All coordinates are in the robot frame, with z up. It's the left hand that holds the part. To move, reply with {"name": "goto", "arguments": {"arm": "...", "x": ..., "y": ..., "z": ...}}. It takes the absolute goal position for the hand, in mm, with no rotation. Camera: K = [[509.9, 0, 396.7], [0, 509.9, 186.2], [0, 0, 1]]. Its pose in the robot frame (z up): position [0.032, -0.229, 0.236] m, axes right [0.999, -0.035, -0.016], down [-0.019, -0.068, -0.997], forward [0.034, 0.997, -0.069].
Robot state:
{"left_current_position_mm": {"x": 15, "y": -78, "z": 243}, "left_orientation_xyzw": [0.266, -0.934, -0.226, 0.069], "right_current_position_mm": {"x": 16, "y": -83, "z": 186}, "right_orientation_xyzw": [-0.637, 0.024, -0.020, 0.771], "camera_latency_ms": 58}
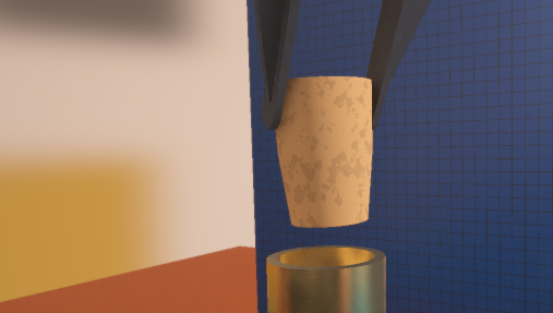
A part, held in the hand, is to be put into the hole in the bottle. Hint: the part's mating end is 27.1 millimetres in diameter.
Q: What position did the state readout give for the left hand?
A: {"x": 15, "y": -78, "z": 243}

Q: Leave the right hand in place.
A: {"name": "goto", "arguments": {"arm": "right", "x": 16, "y": -83, "z": 186}}
